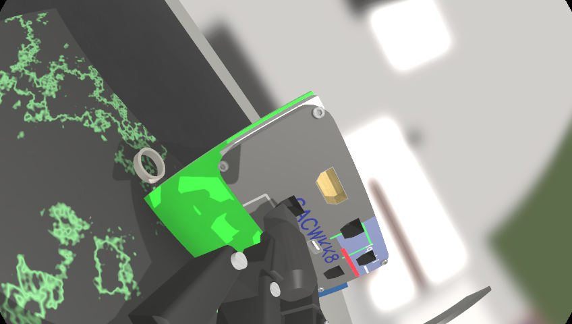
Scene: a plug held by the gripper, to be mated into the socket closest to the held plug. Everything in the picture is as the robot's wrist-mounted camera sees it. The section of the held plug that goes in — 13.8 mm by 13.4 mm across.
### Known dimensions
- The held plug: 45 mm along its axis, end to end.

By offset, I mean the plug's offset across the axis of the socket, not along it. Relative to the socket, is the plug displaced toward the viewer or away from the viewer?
Toward the viewer

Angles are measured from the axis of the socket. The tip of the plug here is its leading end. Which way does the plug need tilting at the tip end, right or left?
Right

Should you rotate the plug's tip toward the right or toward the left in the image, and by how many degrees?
Toward the right, 9°

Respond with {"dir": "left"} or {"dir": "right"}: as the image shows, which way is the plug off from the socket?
{"dir": "left"}

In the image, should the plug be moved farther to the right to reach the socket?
Yes

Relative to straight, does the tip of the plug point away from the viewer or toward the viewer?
toward
